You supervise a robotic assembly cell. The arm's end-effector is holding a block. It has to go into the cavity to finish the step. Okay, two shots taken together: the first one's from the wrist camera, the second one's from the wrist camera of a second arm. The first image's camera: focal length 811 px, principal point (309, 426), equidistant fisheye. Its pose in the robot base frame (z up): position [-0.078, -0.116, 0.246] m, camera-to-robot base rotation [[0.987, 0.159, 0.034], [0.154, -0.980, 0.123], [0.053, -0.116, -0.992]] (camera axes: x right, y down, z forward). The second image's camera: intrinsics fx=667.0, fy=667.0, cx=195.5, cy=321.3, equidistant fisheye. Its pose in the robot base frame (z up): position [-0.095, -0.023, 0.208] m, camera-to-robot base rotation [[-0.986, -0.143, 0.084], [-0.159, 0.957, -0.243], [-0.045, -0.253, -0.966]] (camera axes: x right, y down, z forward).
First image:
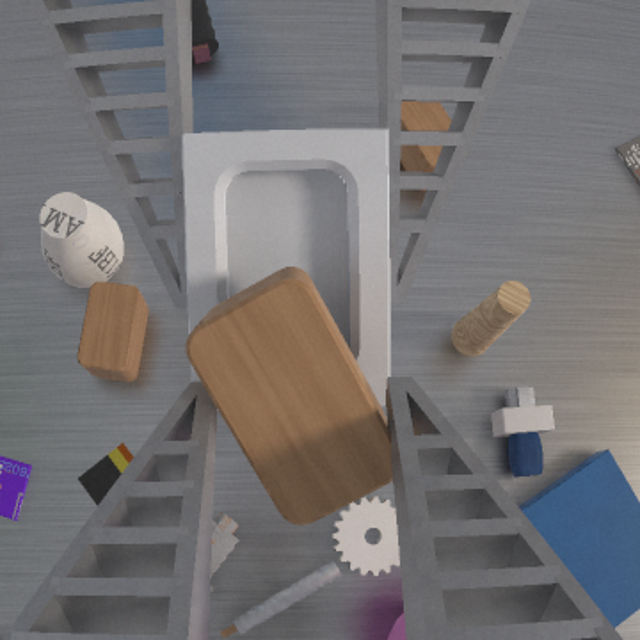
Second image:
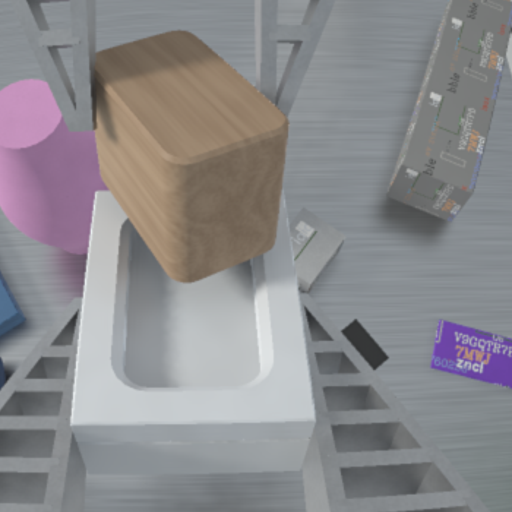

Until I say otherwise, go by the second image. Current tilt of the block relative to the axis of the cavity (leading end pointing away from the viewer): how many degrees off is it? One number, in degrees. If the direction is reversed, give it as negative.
0
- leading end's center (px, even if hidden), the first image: (296, 372)
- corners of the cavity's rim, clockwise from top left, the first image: (222, 171), (348, 168), (351, 369), (229, 372)
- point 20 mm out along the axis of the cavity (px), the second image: (189, 219)
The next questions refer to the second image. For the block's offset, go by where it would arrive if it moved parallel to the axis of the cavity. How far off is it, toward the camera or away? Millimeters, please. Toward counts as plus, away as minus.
-22.0 mm
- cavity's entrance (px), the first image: (287, 271)
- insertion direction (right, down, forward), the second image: [0.00, 0.60, 0.80]
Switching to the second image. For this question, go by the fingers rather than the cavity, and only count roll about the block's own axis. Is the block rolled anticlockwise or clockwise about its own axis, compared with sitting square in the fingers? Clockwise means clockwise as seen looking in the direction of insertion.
anticlockwise
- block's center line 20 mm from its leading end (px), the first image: (296, 392)
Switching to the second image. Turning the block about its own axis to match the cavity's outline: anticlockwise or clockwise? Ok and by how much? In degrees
28 degrees clockwise
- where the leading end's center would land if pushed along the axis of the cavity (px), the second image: (184, 214)
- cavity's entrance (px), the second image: (191, 288)
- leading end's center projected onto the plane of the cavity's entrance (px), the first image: (296, 369)
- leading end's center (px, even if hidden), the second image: (183, 206)
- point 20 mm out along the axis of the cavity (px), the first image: (286, 278)
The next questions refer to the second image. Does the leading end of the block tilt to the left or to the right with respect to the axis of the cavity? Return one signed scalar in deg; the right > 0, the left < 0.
0
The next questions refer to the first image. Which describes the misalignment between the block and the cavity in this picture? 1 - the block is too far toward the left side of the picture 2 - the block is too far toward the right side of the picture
2
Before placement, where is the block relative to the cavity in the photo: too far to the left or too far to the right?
It's too far to the right.
